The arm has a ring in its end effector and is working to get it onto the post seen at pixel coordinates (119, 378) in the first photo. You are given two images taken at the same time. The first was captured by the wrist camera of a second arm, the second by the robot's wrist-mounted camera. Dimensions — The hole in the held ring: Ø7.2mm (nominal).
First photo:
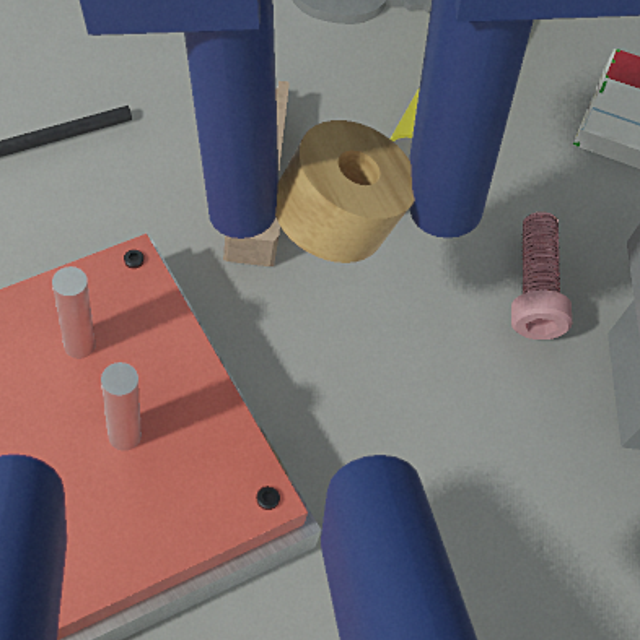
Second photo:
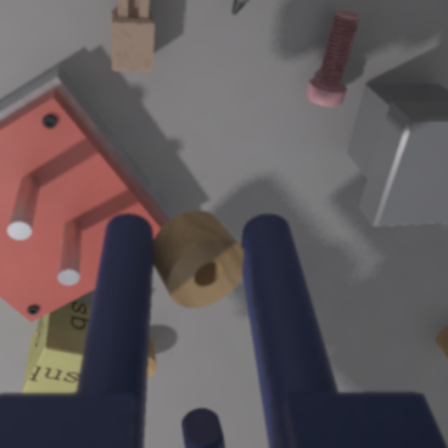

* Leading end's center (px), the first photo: (328,214)
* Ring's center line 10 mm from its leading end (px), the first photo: (353,176)
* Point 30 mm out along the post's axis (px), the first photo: (110,282)
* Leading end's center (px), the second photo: (187,243)
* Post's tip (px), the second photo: (68,277)
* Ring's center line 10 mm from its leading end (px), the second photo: (204,268)
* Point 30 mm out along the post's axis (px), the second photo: (61,365)
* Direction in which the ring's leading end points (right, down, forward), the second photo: [-0.38, -0.45, 0.81]
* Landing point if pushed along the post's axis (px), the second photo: (179,202)
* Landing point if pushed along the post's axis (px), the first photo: (315,271)
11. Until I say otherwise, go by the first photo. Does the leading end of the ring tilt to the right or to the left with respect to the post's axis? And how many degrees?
15.1 deg left
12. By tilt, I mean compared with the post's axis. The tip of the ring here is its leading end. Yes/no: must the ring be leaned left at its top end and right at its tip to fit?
yes
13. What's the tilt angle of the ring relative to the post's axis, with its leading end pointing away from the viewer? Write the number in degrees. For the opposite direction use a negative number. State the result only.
-3.3
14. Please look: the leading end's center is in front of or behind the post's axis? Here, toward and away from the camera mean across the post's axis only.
Behind
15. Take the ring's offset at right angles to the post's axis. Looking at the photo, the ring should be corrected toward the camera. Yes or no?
Yes
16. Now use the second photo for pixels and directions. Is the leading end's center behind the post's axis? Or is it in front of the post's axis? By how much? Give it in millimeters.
26.0 mm in front
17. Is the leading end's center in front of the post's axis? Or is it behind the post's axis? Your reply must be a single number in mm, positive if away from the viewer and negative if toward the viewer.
-26.0
